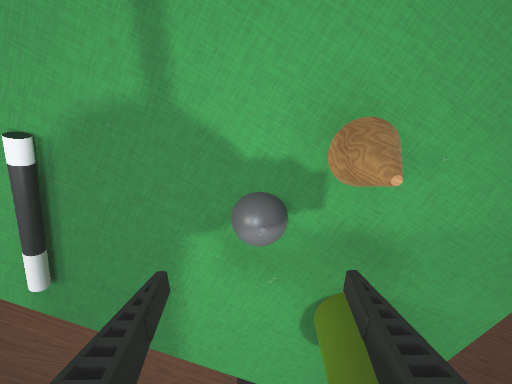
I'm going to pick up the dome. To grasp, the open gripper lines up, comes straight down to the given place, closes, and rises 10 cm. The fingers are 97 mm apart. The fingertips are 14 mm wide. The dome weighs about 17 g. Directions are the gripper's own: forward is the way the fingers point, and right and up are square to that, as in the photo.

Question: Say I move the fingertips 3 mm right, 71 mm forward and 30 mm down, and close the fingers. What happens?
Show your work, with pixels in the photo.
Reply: Open fingertips: (201, 247) and (318, 247)
Their height above the table: 10 mm
Way in: clear.
The fingers overlap it by 8 mm from their tips.
They meet a corner or a slope.
That's too steep for friction to hold.
Answer: It slips out as the fingers close.
